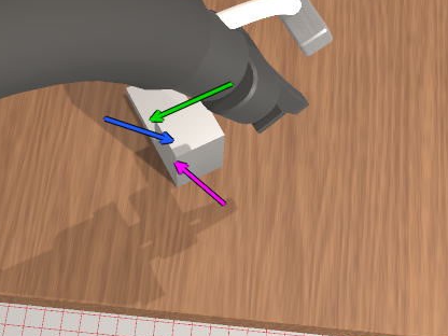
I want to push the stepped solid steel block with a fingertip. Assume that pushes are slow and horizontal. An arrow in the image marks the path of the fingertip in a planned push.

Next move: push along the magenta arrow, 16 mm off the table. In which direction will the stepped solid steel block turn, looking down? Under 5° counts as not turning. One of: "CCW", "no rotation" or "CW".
CW
